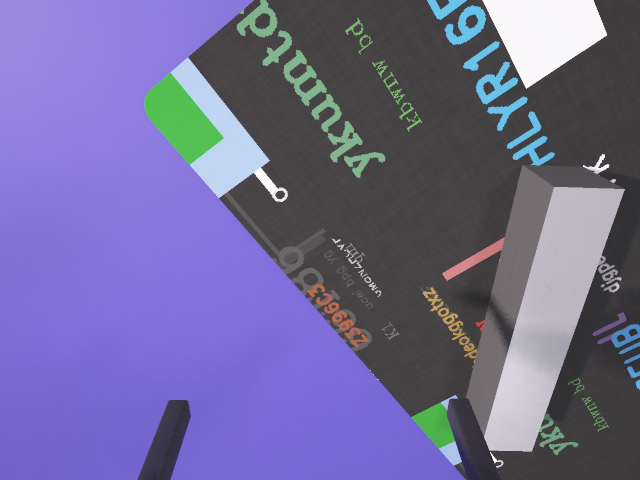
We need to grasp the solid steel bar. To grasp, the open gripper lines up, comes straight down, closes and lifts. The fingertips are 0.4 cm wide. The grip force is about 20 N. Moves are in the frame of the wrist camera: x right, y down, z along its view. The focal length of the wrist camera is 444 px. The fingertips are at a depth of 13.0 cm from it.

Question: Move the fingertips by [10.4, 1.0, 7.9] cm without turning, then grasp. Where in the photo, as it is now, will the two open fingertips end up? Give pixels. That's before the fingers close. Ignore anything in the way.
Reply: [461, 365] and [620, 364]

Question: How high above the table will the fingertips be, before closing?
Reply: 4.2 cm

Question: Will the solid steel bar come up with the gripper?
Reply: No.
